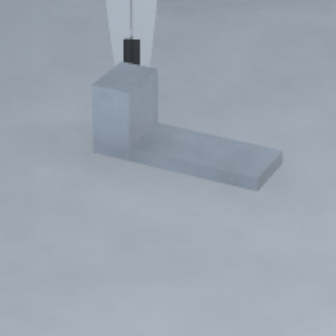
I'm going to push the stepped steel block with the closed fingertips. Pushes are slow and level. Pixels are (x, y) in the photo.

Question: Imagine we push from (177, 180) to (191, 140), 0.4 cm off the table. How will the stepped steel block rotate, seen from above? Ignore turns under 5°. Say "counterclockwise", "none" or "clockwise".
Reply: counterclockwise
